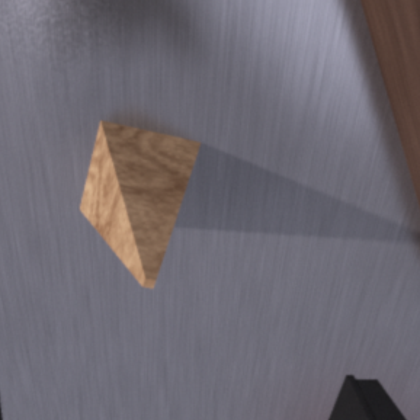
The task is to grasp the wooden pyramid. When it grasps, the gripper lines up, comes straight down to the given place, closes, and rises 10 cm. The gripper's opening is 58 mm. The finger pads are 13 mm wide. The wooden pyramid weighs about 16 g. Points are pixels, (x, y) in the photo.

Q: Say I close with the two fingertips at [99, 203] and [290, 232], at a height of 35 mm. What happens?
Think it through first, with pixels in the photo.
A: Way in: clear.
The fingers overlap it by 25 mm from their tips.
Width at the pads: 15 mm
Once gripped, the pads press on it about 15° from head-on.
Weight: about 16 g
Center of mass: [140, 200], 4 mm horizontally from the middle of where it's gripped
The pads can hold that.
Answer: It's held firmly, and lifts cleanly.
